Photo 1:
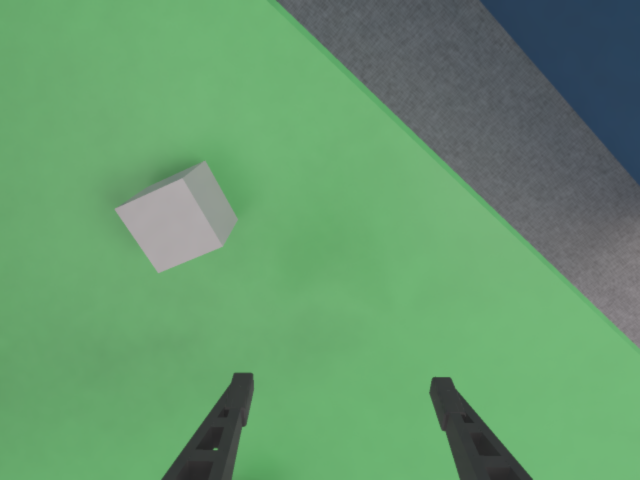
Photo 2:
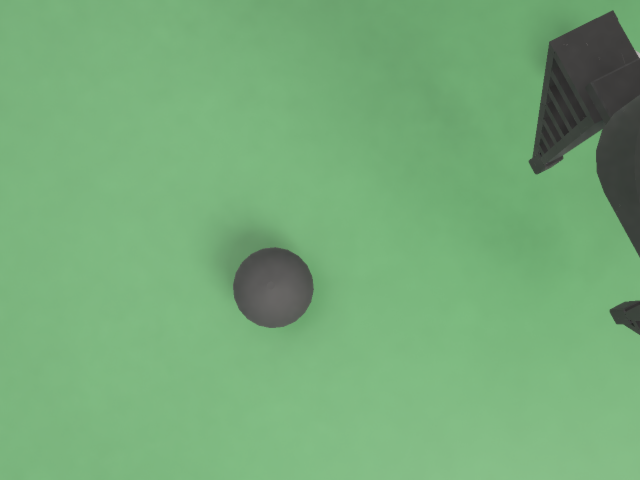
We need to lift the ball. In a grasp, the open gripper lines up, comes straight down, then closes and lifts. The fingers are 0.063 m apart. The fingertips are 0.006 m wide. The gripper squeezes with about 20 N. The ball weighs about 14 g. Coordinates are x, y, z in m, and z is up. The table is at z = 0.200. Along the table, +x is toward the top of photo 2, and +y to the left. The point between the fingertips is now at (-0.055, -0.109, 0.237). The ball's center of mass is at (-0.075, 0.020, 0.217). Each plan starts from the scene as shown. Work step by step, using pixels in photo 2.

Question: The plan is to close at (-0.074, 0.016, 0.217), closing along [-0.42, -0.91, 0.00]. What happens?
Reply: Open fingertips: (217, 256) and (347, 316)
Their height above the table: 0.017 m
Way in: clear.
The fingers overlap it by 0.018 m from their tips.
Width at the pads: 0.035 m
Once gripped, the pads press on it head-on.
Weight: about 14 g
Center of mass: (273, 287), 0.002 m horizontally from the middle of where it's gripped
The pads can hold that.
Answer: It's held firmly, and lifts cleanly.

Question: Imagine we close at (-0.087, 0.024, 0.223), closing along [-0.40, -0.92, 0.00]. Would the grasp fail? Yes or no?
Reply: Open fingertips: (194, 285) and (328, 344)
Their height above the table: 0.023 m
Way in: clear.
The fingers overlap it by 0.008 m from their tips.
They meet a corner or a slope.
That's too steep for friction to hold.
Answer: Yes

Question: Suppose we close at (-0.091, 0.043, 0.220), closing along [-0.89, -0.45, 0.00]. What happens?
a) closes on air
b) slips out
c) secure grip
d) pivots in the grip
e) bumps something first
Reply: Open fingertips: (186, 258) and (250, 388)
Their height above the table: 0.020 m
Way in: clear.
Between the pads: nothing. They close 0.008 m to the side of it.
Answer: a

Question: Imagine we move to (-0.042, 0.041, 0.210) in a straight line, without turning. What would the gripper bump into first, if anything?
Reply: Path of the gripper's tip: (580, 237) to (227, 215)
Height above the table: 0.037 m to 0.010 m
After 0.125 m, a finger hits the ball at (312, 287).
Answer: The ball

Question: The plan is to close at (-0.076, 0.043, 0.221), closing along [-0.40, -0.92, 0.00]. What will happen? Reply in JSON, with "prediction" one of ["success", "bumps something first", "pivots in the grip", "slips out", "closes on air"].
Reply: Open fingertips: (153, 261) and (285, 318)
Their height above the table: 0.021 m
Way in: a finger hits the ball at (289, 311).
Answer: {"prediction": "bumps something first"}
